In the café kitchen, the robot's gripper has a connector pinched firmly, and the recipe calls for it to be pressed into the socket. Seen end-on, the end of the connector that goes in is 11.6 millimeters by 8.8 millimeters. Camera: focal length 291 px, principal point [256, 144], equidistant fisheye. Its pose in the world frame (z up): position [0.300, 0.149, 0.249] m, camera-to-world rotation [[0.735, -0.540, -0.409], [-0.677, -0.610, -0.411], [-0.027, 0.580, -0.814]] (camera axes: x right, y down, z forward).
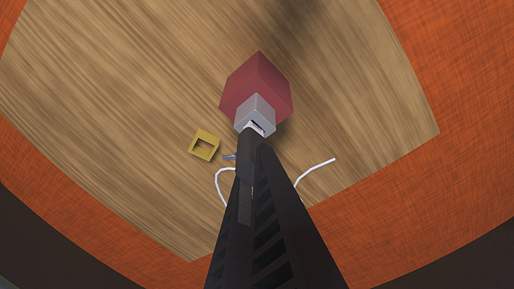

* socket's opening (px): [254, 128]
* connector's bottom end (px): [253, 128]
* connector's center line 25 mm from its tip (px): [253, 147]
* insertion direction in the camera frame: [0.03, -0.58, 0.81]
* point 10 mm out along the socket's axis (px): [254, 137]
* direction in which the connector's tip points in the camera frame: [-0.01, -0.48, 0.87]
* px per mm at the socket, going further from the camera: 1.3
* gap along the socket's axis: 0.21 cm
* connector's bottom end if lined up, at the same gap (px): [254, 130]
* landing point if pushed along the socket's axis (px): [253, 127]
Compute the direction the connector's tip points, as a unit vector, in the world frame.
[-0.10, -0.06, -0.99]
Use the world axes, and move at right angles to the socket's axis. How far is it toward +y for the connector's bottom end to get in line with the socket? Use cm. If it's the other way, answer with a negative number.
-0.15
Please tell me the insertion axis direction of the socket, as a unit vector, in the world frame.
[0.00, 0.00, -1.00]
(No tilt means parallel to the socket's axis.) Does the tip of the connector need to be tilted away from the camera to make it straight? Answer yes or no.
no
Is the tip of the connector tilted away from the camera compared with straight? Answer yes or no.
yes
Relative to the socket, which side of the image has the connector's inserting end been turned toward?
Left
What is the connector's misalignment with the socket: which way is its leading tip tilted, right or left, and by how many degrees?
Left, 2 degrees
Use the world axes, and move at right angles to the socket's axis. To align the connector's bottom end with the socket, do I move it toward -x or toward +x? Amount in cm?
0.03 cm -x
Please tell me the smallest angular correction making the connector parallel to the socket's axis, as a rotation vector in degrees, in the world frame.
[3, -6, 0]
